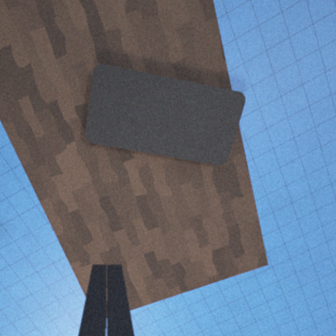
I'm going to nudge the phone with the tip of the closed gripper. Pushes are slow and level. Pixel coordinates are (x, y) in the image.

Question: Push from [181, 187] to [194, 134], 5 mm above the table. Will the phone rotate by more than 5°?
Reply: Yes
